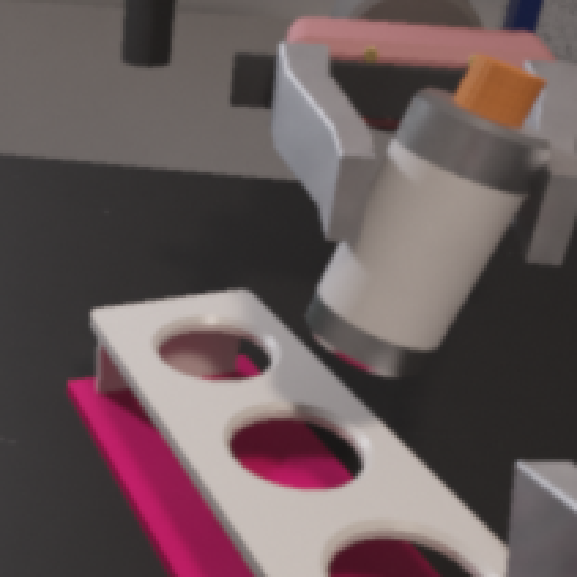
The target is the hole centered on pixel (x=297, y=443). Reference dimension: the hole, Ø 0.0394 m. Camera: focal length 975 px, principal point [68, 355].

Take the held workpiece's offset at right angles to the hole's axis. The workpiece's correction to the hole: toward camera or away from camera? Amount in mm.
Toward camera, 15.5 mm.
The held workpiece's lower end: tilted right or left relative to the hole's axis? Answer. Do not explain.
left
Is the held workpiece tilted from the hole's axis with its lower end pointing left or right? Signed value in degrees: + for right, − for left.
-15
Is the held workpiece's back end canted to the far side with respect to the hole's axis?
yes
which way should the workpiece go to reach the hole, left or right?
left
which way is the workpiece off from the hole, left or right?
right
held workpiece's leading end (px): [361, 346]
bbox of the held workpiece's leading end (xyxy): [309, 316, 414, 377]
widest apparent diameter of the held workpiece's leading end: 115 px
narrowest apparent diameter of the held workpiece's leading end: 38 px
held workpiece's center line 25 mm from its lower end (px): [402, 270]
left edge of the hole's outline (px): [230, 429]
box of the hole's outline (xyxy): [229, 405, 366, 486]
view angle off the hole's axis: 55°
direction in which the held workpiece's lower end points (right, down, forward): [-0.32, 0.83, 0.45]
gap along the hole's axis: 27.1 mm
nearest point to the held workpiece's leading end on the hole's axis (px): [311, 364]
